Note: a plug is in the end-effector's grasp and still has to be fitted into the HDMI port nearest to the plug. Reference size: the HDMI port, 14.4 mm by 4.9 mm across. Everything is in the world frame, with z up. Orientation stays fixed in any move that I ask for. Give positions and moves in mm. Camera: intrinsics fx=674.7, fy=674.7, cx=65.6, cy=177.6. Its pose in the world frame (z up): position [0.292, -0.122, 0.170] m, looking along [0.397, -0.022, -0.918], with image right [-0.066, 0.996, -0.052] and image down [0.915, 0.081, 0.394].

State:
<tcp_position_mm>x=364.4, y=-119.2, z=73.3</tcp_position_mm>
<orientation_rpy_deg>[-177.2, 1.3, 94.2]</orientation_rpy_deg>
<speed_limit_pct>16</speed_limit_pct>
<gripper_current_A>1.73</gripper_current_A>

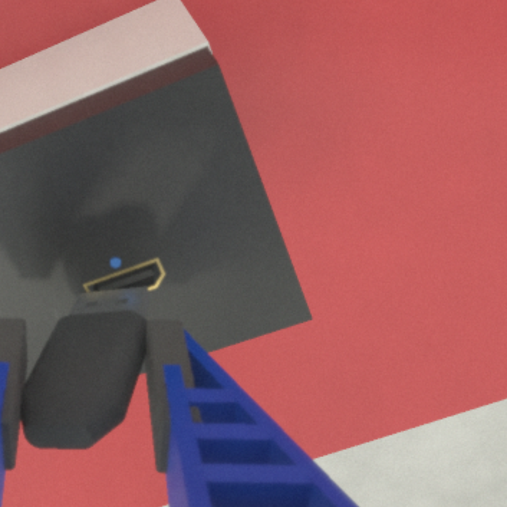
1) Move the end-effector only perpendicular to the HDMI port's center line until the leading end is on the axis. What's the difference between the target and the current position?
x=-2.0, y=1.7, z=0.0
